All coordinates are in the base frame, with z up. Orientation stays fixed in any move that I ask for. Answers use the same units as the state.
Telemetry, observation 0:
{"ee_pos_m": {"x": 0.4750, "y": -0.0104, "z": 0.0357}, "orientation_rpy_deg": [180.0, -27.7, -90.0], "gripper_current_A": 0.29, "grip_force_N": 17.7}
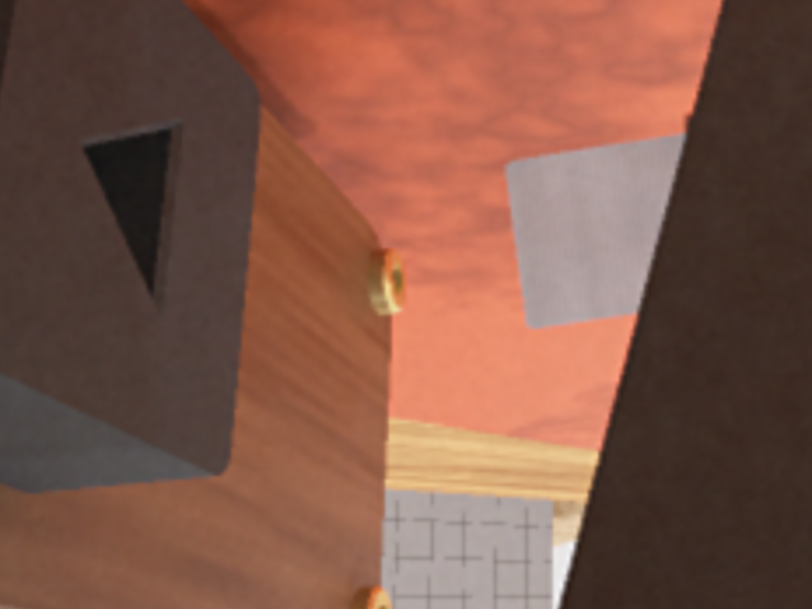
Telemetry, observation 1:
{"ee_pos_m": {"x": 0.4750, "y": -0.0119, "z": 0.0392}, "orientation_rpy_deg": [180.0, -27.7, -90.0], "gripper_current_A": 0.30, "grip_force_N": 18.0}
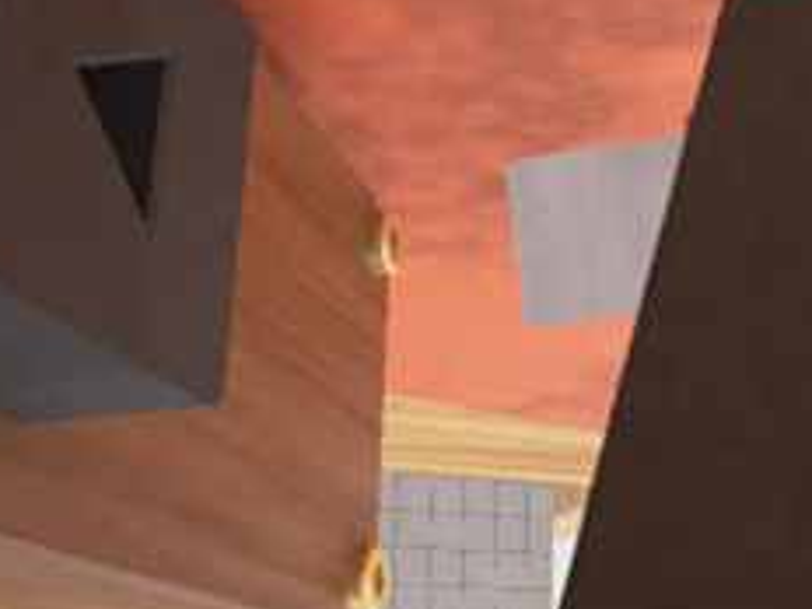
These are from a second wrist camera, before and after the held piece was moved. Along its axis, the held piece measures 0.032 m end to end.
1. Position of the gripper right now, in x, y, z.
{"x": 0.4750, "y": -0.0119, "z": 0.0392}
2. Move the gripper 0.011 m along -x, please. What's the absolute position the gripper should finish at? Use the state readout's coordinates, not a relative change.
{"x": 0.4640, "y": -0.0119, "z": 0.0392}
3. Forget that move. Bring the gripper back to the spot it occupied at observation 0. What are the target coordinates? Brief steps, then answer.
Now at {"x": 0.4750, "y": -0.0119, "z": 0.0392}
Move by {"x": 0.0000, "y": 0.0015, "z": -0.0035}
x: 0.4750 + 0.0000 = 0.4750
y: -0.0119 + 0.0015 = -0.0104
z: 0.0392 - 0.0035 = 0.0357
Answer: {"x": 0.4750, "y": -0.0104, "z": 0.0357}
